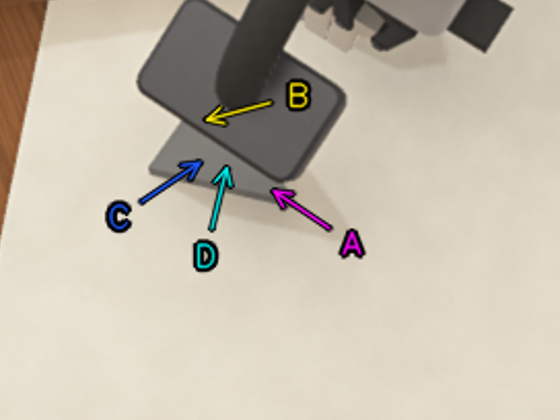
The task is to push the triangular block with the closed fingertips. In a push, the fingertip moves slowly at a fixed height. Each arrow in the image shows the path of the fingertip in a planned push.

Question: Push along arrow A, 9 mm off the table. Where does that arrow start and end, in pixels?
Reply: From (329, 228) to (274, 191)

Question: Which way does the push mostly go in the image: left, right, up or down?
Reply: left

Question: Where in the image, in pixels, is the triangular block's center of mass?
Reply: (218, 153)

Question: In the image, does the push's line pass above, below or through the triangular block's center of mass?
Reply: Through it

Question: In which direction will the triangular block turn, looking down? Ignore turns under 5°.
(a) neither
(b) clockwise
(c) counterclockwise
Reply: a
